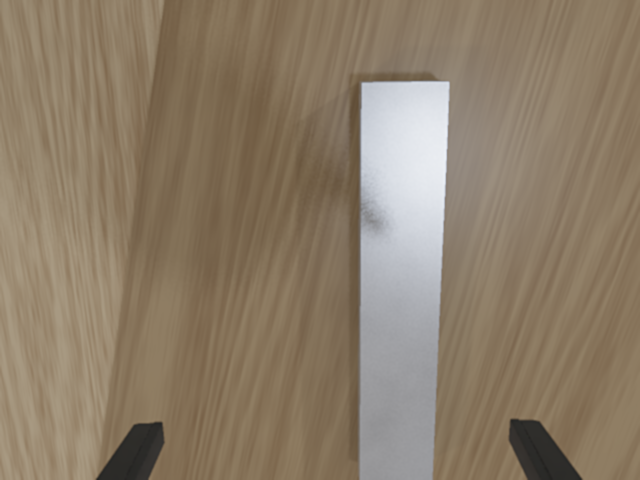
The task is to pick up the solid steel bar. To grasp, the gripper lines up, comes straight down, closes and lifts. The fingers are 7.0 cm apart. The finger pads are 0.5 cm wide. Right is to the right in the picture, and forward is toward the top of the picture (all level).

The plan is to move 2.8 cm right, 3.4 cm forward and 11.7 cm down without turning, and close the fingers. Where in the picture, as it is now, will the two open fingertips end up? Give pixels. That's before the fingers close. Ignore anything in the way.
(314, 173) and (503, 170)

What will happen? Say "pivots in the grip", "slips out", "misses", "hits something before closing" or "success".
pivots in the grip

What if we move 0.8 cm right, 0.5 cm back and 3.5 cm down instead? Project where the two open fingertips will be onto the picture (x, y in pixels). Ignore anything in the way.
(232, 372) and (501, 370)

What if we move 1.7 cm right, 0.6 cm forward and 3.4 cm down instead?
(264, 334) and (542, 331)

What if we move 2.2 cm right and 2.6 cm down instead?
(281, 372) and (570, 369)

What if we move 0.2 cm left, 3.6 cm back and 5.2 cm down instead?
(209, 439) and (442, 437)

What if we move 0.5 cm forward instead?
(162, 409) and (510, 406)

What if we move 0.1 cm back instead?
(164, 434) and (508, 431)

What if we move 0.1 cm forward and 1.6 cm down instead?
(182, 389) and (489, 386)
